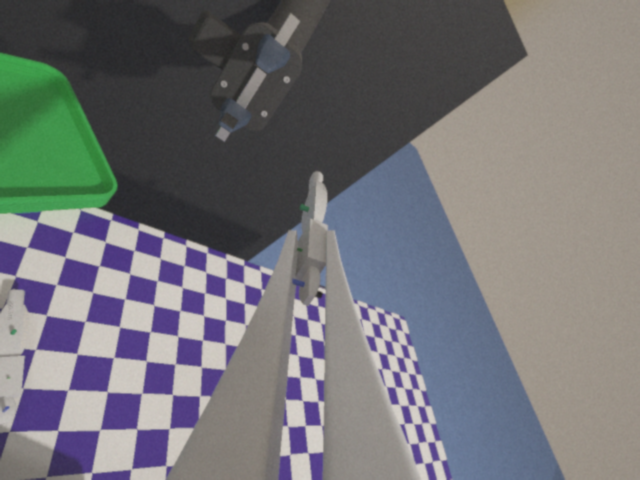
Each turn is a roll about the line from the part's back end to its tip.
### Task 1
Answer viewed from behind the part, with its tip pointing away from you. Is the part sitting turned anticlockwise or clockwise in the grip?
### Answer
Clockwise

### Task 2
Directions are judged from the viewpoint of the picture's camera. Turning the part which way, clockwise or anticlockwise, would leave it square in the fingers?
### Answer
Anticlockwise

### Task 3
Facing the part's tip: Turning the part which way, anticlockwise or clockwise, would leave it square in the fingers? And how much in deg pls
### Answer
Clockwise, 26°
